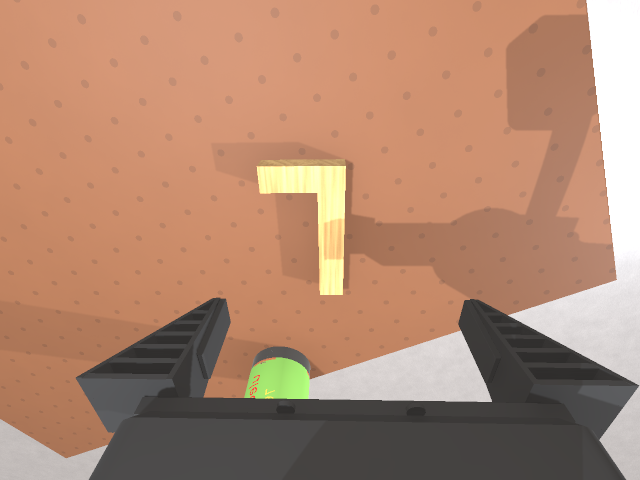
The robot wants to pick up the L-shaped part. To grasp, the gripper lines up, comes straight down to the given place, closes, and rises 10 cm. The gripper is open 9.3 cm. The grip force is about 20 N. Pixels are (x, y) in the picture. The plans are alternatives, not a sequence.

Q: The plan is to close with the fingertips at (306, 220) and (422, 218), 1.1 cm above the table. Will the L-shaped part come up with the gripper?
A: Yes.

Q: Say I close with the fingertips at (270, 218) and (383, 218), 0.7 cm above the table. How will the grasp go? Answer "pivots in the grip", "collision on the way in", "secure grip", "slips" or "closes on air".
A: secure grip

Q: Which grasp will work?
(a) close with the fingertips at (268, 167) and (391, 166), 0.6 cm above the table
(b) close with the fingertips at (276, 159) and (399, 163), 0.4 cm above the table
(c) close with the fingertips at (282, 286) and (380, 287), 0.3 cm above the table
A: (c)
